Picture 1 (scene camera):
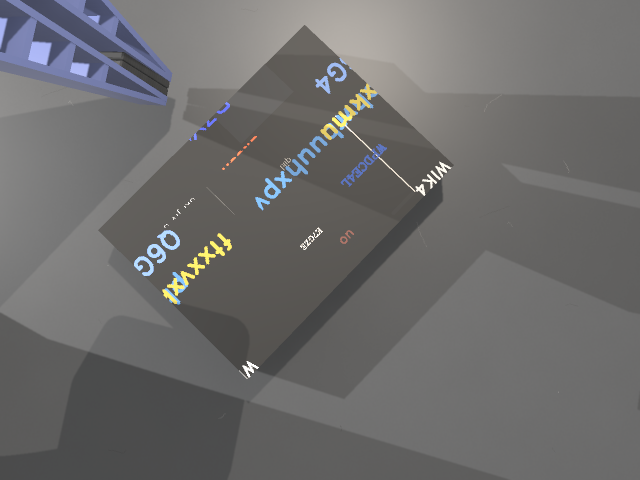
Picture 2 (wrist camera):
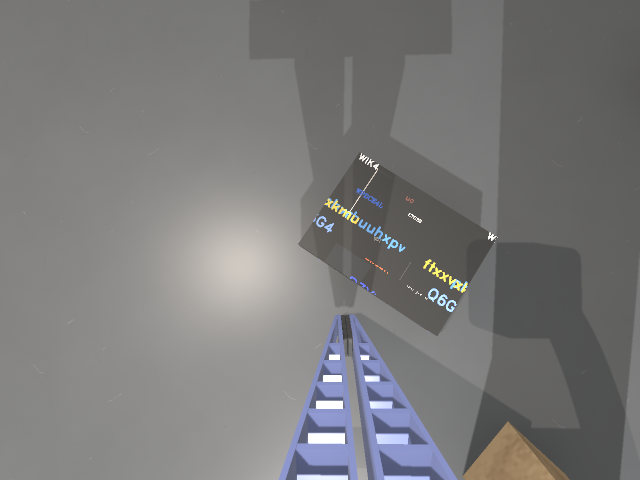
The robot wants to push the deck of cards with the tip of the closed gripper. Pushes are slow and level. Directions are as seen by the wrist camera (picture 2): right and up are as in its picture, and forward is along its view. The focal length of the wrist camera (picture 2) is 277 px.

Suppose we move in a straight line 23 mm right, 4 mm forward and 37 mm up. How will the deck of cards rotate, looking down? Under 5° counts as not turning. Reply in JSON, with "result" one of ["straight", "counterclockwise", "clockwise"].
{"result": "straight"}

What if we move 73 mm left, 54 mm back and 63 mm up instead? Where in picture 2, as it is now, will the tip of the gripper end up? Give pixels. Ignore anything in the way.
(176, 206)

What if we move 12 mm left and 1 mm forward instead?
(324, 321)

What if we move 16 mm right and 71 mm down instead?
(370, 441)

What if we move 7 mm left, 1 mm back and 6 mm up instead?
(334, 313)
